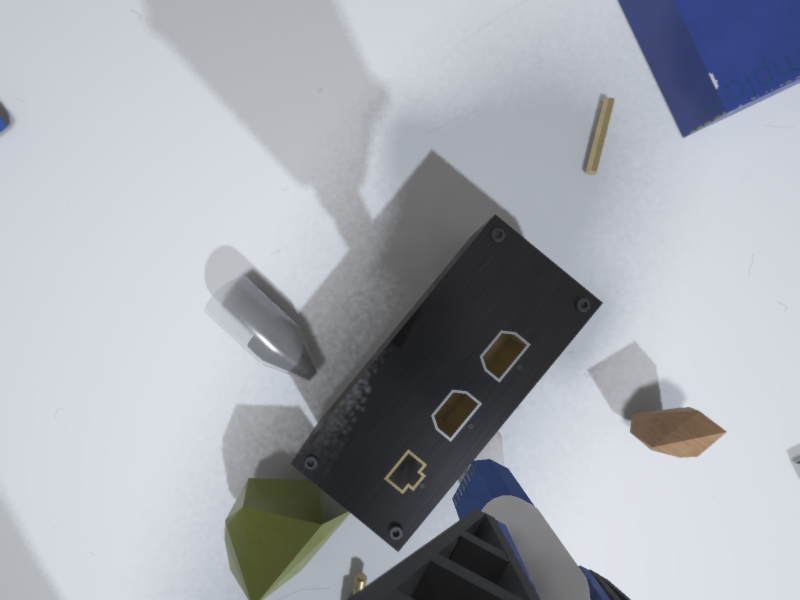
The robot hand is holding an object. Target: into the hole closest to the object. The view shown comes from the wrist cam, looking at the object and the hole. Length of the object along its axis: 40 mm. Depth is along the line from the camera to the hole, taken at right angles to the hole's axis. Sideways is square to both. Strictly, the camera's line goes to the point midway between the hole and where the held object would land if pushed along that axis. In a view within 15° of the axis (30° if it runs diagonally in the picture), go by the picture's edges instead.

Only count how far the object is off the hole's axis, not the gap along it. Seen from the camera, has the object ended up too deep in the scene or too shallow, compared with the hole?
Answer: Too deep
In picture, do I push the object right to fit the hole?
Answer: Yes
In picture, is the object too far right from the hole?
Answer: No
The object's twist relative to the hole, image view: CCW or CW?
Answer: CCW
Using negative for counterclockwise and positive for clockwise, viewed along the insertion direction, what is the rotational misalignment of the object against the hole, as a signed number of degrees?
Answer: -11°
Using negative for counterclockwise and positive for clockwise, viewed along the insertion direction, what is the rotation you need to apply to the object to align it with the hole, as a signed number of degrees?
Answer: +11°
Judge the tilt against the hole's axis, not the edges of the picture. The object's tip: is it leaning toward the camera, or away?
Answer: toward
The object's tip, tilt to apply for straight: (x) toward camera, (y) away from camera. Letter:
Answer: y
